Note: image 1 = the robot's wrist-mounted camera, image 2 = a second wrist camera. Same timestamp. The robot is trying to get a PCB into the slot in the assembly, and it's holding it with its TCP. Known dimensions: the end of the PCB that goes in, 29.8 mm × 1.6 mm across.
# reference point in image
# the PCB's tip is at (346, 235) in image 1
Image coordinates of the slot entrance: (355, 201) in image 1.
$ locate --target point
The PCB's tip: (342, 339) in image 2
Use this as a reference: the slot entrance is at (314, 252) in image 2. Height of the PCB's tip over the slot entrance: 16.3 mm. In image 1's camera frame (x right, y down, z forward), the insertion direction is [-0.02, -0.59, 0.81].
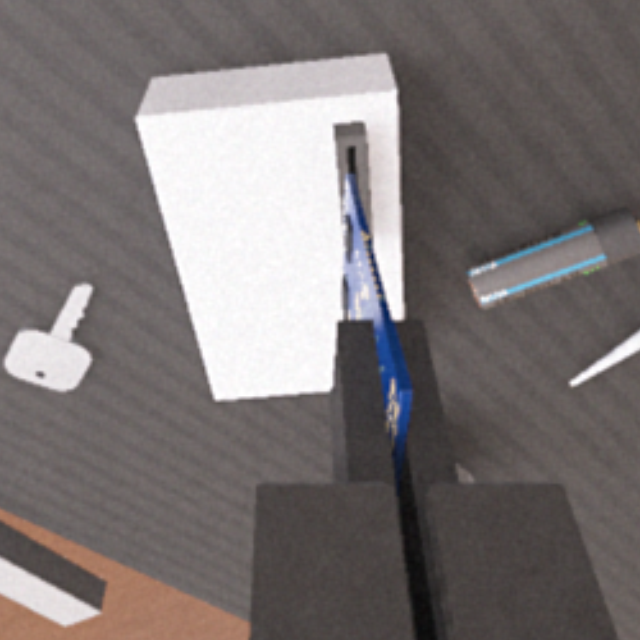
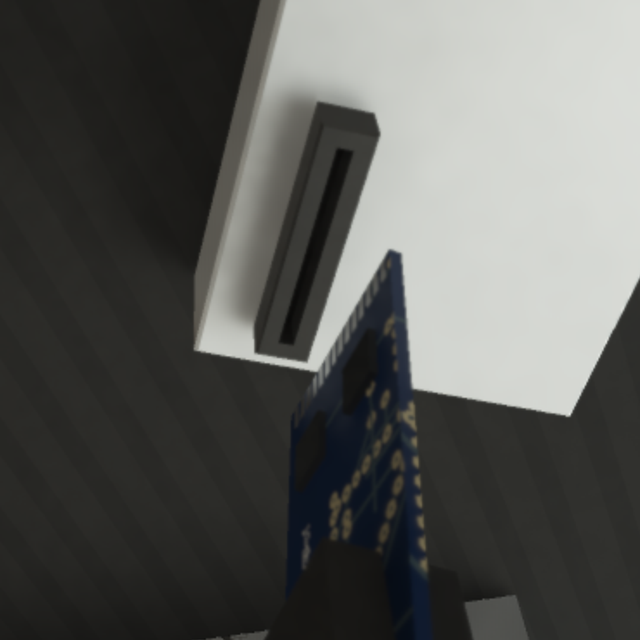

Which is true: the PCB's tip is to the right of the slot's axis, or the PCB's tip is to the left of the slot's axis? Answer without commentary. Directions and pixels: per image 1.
Left

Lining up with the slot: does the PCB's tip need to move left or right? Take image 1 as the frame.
Right

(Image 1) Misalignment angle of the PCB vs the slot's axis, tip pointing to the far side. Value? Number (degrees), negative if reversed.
+8

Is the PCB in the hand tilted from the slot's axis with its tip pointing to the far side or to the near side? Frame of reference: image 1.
Far side

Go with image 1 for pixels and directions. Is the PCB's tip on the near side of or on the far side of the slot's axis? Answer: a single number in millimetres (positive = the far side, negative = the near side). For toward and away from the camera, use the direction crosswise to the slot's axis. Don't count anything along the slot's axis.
-3

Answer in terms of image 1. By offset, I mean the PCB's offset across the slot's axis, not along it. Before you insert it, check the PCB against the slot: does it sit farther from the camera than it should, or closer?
Closer

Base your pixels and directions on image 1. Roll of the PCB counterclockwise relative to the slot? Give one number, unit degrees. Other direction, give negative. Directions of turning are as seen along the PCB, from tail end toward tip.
-8

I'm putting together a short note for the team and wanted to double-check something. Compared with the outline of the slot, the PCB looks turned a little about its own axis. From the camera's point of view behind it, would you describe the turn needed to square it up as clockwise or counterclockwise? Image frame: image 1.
Counterclockwise

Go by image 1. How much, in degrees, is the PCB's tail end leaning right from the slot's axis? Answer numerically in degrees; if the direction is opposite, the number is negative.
+3

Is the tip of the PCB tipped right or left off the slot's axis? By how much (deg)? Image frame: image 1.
Left, 3 degrees

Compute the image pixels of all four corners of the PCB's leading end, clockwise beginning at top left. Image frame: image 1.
(346, 173), (353, 173), (346, 291), (339, 291)

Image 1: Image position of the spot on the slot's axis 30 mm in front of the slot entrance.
(366, 283)

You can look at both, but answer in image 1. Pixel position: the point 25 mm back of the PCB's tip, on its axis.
(359, 300)

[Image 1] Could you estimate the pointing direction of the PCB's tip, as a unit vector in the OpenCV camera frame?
[-0.05, -0.47, 0.88]

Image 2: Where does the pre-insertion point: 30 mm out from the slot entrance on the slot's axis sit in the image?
(333, 384)

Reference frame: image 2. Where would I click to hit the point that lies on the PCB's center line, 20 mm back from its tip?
(344, 457)

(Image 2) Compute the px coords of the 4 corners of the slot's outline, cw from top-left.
(336, 147), (354, 151), (293, 345), (278, 342)

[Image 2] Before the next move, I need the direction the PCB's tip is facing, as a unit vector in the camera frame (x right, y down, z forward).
[0.06, -0.69, 0.72]

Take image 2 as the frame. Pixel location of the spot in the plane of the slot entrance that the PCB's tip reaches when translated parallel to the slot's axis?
(331, 272)

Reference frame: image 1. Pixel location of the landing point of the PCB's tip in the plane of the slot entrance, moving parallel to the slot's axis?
(341, 193)

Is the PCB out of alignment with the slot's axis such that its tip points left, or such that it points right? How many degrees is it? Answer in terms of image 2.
Right, 6 degrees

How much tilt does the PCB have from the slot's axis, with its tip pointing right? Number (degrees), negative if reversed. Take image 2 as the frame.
+6
